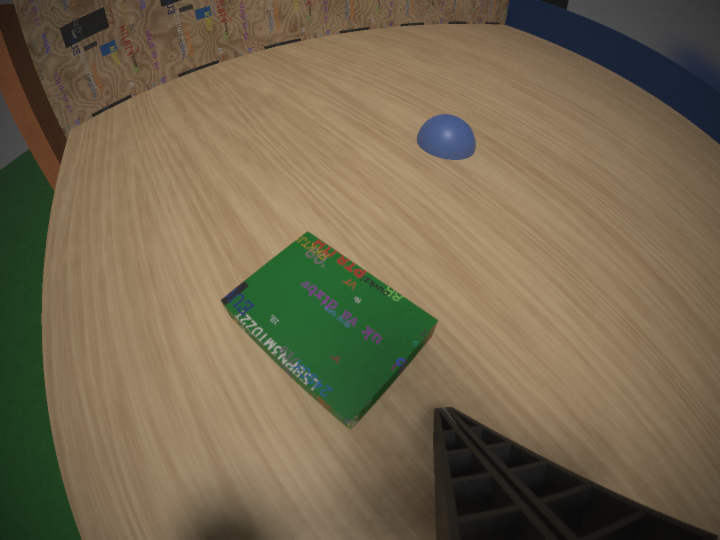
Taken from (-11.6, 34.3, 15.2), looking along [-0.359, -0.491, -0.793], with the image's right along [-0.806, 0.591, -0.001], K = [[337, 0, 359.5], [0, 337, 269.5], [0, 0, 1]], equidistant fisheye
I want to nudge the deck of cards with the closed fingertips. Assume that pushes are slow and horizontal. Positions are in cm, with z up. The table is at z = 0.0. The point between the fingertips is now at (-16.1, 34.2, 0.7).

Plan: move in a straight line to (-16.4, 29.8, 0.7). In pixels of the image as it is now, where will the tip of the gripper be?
(385, 349)

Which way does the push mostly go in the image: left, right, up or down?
up

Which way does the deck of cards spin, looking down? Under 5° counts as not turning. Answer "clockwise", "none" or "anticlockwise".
anticlockwise

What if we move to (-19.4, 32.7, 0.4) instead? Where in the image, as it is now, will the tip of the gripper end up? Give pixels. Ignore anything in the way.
(471, 358)
